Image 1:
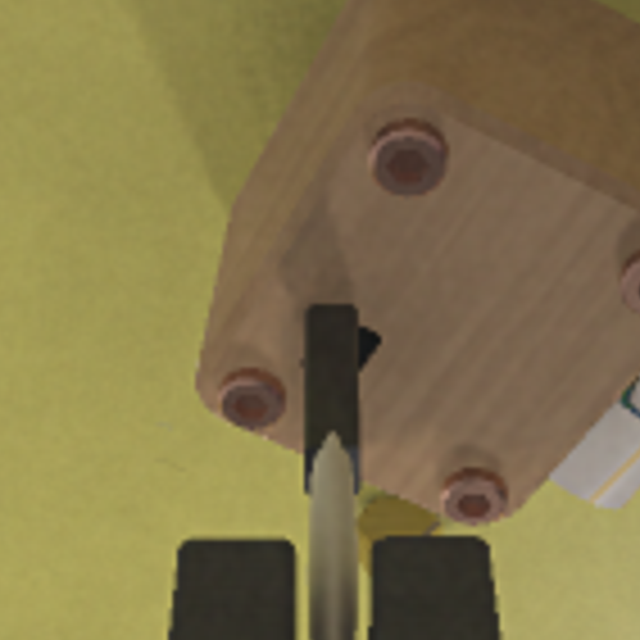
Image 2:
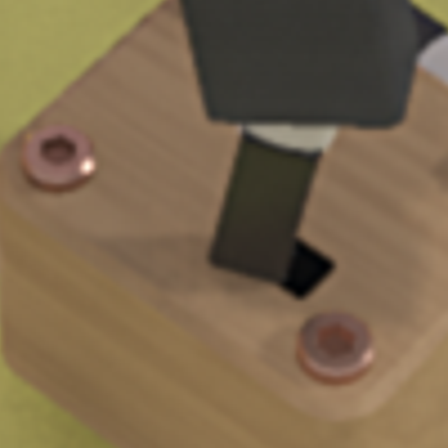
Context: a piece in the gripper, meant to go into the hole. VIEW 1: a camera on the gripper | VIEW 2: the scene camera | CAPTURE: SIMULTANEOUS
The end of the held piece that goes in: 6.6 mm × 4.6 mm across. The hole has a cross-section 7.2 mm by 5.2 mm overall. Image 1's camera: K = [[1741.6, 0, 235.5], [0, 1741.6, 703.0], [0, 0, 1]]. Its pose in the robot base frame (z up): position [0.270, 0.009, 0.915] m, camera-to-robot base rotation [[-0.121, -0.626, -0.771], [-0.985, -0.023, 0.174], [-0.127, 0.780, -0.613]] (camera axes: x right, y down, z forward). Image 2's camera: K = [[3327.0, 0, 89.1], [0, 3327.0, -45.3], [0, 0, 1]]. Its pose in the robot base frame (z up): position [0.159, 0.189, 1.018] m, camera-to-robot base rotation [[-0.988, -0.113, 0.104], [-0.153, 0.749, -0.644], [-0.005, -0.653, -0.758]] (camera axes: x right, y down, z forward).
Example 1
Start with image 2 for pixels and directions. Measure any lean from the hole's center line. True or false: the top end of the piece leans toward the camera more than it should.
False
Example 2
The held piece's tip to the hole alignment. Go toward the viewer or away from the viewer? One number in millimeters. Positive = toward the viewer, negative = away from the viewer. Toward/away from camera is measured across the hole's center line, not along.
-0.3
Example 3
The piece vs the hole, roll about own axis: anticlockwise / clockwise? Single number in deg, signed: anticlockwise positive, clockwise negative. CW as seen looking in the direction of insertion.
27
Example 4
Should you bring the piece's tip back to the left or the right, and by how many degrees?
The right, 8°
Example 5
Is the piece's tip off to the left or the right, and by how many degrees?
The left, 8°
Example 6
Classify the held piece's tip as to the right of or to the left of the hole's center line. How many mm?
left, 3.2 mm
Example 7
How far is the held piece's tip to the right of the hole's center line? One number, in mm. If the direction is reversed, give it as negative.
-3.2
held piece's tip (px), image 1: [331, 329]
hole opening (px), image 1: [341, 352]
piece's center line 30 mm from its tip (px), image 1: [333, 612]
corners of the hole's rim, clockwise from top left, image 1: [333, 312], [385, 336], [348, 389], [297, 366]
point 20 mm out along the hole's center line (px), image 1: [319, 510]
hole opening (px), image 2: [287, 260]
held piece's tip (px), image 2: [249, 256]
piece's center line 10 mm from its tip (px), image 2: [271, 178]
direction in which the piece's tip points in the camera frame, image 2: [-0.14, 0.69, 0.71]
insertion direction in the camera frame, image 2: [0.01, 0.65, 0.76]
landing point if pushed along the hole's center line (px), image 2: [248, 261]
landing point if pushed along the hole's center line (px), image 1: [332, 324]
